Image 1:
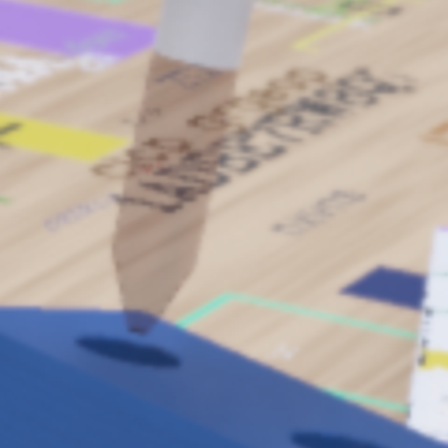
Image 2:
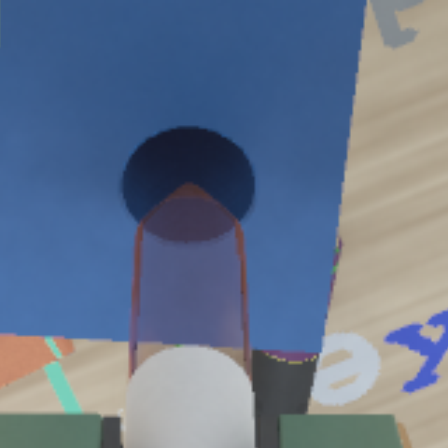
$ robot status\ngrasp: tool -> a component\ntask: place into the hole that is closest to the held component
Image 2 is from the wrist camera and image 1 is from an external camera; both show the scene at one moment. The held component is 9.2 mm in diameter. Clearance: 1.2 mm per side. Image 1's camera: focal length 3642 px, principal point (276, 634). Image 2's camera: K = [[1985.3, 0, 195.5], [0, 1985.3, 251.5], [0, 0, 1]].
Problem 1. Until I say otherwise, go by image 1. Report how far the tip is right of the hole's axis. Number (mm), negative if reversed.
0.4
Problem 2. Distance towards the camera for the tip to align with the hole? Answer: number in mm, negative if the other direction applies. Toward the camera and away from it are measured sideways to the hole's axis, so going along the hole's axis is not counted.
-0.5
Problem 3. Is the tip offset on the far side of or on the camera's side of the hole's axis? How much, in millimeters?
0.5 mm to the camera's side
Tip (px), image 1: (137, 331)
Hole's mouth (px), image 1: (129, 350)
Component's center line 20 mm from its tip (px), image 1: (176, 148)
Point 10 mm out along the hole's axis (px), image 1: (148, 260)
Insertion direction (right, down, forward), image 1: [-0.22, 0.94, 0.27]
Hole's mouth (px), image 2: (188, 188)
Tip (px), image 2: (189, 195)
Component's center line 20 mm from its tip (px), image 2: (189, 324)
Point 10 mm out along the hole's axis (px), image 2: (188, 248)
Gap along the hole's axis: 2.4 mm
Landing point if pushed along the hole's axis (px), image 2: (189, 181)
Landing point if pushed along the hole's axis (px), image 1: (133, 352)
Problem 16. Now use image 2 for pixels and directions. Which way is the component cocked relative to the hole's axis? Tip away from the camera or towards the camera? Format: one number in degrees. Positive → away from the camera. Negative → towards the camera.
0
